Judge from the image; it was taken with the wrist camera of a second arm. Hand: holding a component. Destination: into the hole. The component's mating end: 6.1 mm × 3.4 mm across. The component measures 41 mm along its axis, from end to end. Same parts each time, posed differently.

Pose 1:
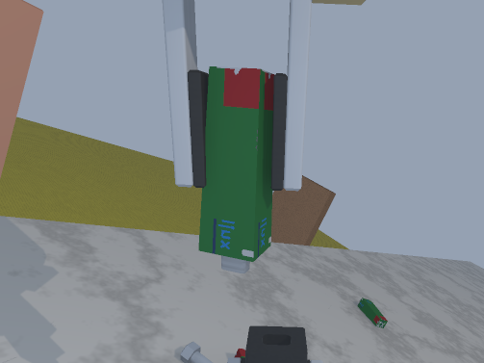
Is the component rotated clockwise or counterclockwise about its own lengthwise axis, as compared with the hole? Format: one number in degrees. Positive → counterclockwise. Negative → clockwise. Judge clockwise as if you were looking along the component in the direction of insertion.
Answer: -18.0
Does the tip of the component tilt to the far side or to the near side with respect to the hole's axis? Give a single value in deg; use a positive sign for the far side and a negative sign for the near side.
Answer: 1.6
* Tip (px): (235,268)
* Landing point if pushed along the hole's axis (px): (235,338)

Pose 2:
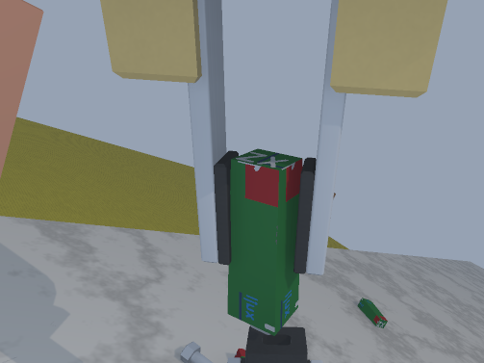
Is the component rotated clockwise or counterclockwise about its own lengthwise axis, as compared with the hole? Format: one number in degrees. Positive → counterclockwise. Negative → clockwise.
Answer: -29.8
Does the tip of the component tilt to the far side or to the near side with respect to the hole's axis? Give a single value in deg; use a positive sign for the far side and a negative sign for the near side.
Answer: 12.0
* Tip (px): (263,326)
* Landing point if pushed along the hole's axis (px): (262,340)

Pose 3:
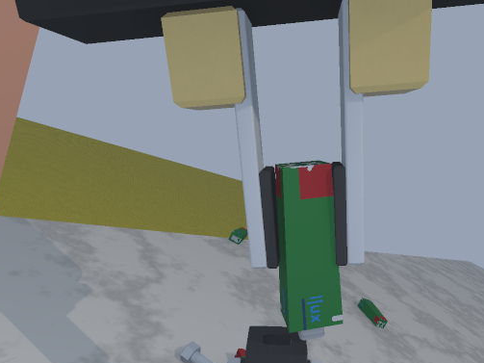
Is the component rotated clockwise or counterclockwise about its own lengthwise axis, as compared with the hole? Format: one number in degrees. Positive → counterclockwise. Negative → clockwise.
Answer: 10.7
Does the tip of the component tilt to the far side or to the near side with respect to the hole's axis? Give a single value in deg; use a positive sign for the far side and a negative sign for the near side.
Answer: -0.2
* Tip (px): (311,335)
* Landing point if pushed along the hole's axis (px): (311,339)

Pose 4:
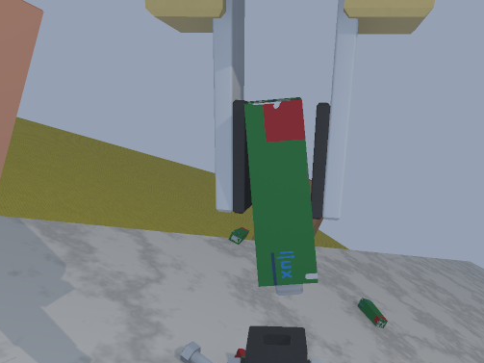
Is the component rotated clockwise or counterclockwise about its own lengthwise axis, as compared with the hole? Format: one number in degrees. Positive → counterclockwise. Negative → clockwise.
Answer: -0.4
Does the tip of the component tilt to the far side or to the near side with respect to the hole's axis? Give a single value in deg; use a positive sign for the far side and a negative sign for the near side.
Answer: 6.9
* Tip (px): (289,290)
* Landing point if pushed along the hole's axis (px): (287,341)

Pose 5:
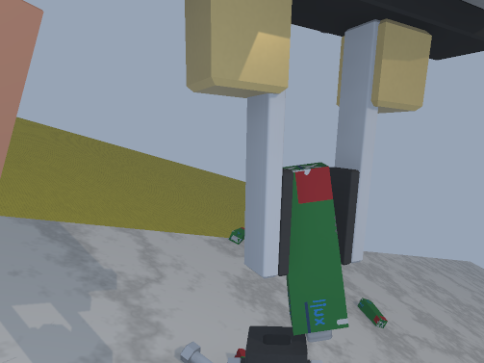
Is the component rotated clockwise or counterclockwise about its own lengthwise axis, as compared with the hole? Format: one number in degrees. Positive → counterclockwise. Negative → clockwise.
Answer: 3.8
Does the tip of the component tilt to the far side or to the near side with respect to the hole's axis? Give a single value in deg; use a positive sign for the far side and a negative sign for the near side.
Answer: 1.1
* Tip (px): (319,337)
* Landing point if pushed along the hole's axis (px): (318,340)

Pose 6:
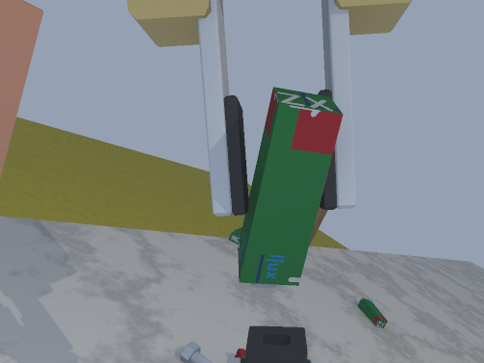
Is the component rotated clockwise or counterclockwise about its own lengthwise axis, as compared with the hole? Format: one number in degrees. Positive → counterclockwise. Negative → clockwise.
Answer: 9.3
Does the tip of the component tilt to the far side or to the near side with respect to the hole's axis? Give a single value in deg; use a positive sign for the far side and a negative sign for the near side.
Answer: 19.4
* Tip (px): (263,282)
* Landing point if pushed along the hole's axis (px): (261,341)

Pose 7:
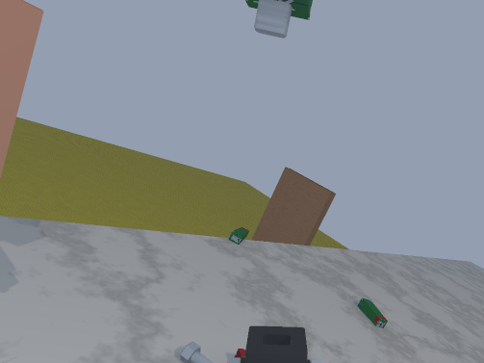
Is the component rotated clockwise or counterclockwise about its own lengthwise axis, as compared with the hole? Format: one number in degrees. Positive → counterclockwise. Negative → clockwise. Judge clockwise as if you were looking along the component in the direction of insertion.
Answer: -5.9
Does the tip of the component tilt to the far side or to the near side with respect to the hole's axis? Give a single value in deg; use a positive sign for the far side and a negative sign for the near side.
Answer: -0.7
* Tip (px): (270,33)
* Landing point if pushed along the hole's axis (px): (262,335)

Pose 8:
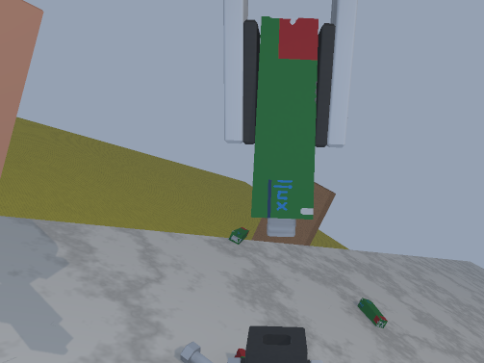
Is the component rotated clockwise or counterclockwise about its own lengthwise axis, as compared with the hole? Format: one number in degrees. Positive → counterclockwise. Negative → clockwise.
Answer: 0.0
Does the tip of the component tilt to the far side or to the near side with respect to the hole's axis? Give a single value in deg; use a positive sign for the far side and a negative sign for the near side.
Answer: 0.0
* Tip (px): (281,234)
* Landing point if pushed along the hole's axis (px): (276,339)
